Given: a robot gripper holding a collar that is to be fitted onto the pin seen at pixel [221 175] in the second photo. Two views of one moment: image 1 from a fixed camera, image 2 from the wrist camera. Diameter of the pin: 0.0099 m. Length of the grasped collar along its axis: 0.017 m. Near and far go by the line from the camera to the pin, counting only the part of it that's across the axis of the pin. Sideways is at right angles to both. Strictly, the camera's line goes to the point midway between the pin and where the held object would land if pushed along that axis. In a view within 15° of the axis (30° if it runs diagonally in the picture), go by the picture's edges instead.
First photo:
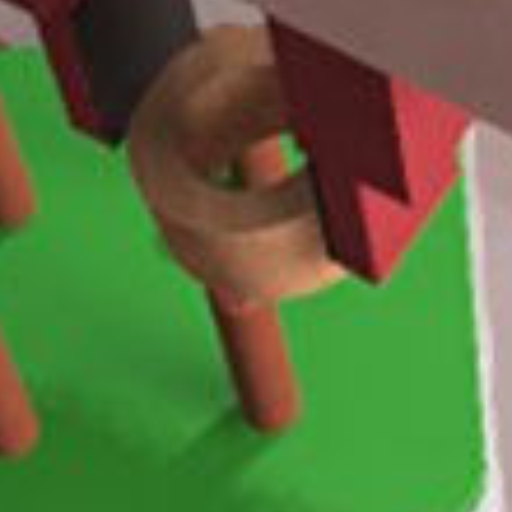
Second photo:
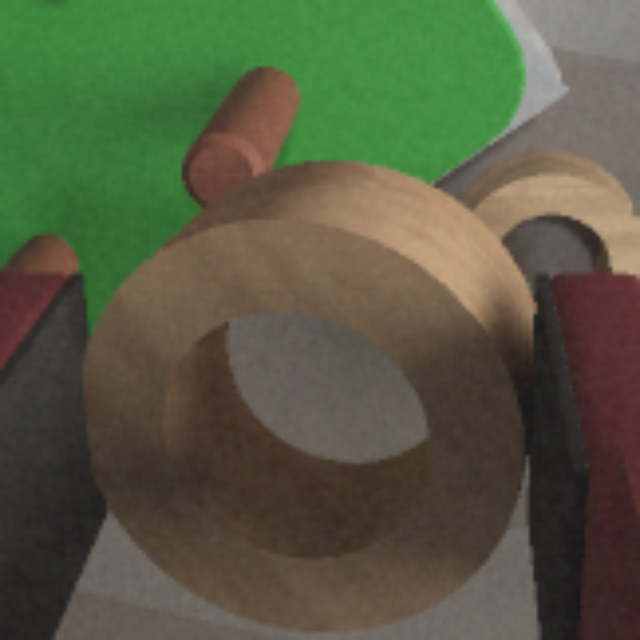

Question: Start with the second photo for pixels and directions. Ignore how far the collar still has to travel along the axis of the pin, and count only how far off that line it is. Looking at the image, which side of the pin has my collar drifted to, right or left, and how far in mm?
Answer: Right, 17 mm

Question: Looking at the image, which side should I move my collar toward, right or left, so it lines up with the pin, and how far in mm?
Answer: Left, 17 mm

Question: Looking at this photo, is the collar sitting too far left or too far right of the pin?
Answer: It's sitting too far right.

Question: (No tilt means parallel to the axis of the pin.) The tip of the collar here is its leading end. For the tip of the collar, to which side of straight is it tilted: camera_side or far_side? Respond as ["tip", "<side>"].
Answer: ["tip", "camera_side"]

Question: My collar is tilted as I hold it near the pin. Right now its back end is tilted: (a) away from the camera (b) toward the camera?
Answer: a

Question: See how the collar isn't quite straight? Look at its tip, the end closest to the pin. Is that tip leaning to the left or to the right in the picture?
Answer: Right

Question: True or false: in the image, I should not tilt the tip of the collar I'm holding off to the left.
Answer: False

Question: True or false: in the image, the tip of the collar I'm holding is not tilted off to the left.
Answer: True
